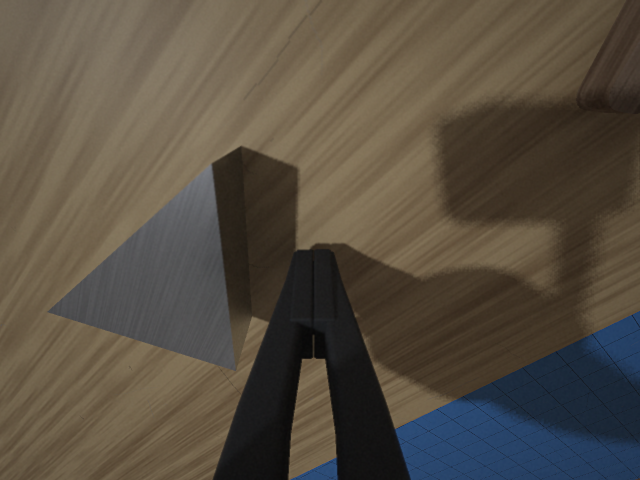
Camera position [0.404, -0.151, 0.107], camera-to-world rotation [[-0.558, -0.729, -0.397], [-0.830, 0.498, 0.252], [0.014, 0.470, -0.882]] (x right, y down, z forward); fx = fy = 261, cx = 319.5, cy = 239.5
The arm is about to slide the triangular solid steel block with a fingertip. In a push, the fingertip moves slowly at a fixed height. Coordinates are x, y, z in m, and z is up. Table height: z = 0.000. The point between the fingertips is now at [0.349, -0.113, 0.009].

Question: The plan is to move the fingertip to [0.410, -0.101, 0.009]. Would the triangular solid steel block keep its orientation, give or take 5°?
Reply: No

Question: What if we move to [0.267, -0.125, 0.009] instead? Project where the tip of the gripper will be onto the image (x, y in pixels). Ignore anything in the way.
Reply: [413, 359]
